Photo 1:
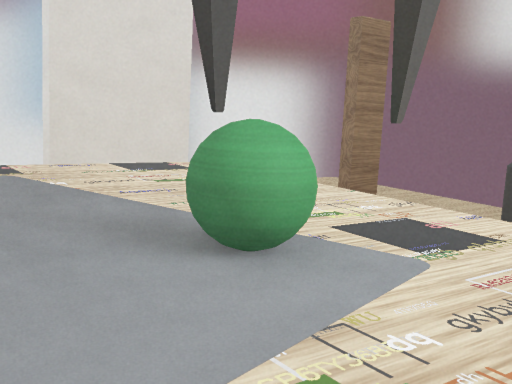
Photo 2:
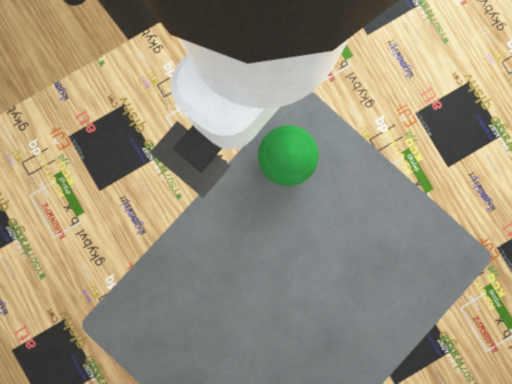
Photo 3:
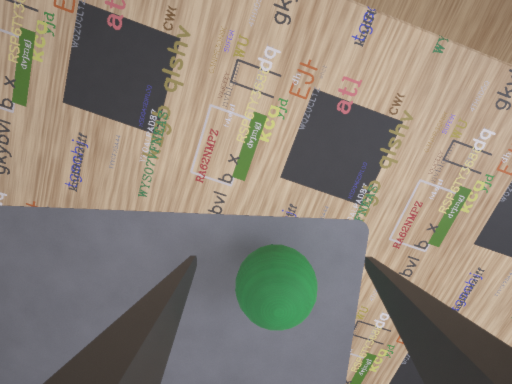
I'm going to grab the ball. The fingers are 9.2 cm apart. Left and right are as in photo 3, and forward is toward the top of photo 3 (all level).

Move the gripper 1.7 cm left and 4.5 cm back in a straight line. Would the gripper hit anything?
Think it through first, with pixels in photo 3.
Path of the gripper's tip: (280, 260) to (249, 329)
Height above the table: 5.6 cm to 5.6 cm
Nothing is in the way.
Answer: No
